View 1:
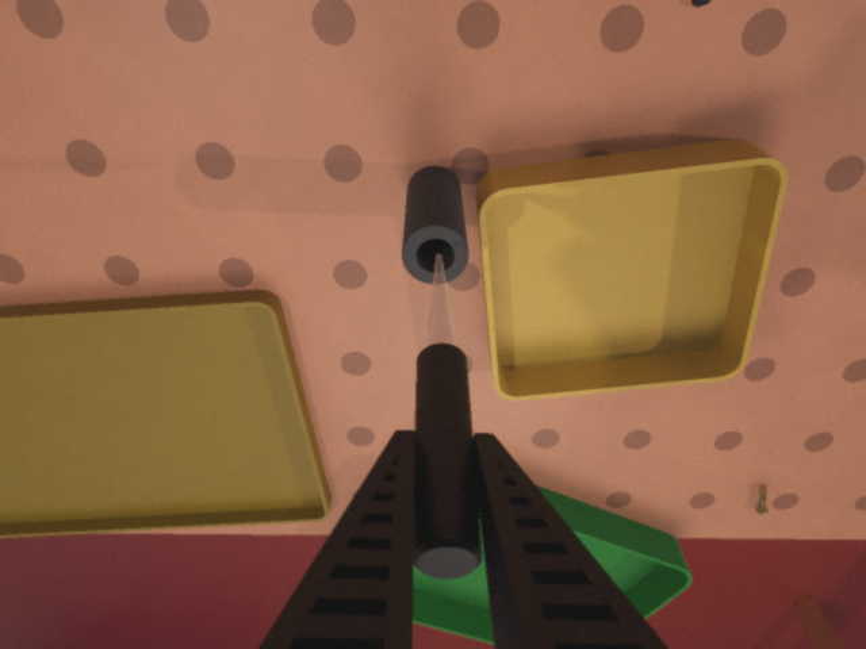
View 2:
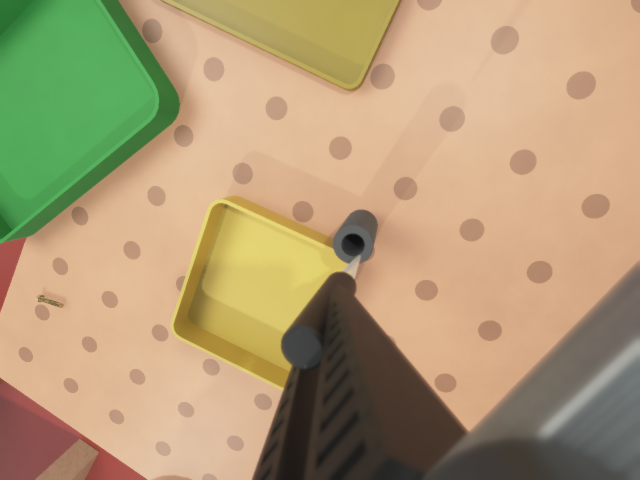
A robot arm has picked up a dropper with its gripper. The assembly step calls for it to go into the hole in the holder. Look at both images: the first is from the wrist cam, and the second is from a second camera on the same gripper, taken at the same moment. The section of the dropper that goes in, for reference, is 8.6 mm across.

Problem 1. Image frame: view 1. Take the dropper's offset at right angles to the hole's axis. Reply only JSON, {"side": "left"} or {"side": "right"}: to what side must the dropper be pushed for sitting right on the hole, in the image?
{"side": "left"}
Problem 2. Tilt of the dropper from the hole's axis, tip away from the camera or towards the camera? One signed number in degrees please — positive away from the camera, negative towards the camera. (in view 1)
-4
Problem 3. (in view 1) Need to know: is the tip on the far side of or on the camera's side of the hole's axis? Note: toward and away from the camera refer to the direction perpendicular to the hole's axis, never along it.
camera's side
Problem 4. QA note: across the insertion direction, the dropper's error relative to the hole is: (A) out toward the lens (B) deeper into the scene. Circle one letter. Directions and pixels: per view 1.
A
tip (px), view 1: (438, 255)
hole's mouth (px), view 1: (435, 256)
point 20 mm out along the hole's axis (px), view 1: (436, 286)
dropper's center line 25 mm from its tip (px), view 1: (440, 301)
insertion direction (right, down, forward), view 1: [-0.01, -0.57, 0.82]
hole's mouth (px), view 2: (352, 244)
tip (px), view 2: (359, 256)
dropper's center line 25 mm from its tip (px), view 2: (351, 269)
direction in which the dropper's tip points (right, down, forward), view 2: [0.24, -0.18, 0.95]
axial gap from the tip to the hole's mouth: 10.5 mm
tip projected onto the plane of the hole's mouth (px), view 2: (360, 251)
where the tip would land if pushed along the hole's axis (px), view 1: (438, 240)
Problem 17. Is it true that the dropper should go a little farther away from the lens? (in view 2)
No
